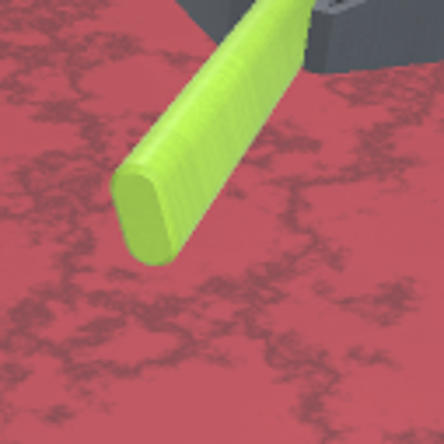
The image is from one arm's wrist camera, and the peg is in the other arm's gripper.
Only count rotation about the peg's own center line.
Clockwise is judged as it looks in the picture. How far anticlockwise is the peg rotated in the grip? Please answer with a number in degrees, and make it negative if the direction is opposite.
22

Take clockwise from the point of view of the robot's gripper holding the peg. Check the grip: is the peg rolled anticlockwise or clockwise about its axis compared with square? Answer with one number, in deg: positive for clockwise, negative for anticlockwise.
22
